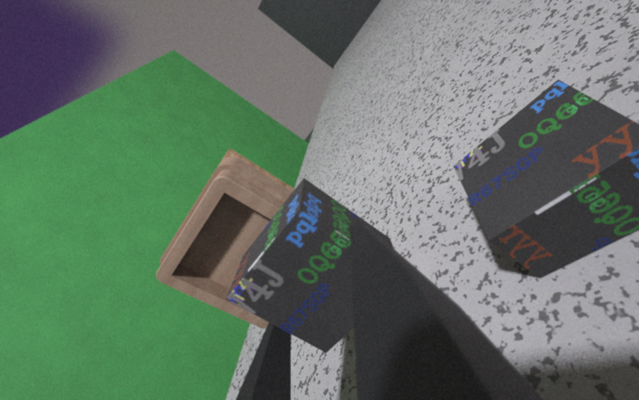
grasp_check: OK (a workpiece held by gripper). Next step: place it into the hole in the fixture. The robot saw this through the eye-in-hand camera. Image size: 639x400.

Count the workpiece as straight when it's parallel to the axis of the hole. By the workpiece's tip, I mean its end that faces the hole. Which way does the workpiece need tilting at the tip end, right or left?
Left
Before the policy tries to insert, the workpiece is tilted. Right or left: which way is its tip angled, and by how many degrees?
Right, 5 degrees
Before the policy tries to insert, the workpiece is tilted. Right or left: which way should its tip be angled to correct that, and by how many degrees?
Left, 5 degrees
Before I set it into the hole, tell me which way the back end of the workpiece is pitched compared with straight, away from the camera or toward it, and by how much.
Away from the camera by 3°
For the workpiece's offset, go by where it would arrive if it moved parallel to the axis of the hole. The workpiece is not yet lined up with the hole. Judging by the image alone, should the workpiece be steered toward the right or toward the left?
Toward the left
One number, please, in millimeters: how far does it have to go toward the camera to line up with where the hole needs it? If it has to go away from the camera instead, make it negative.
-13.4 mm
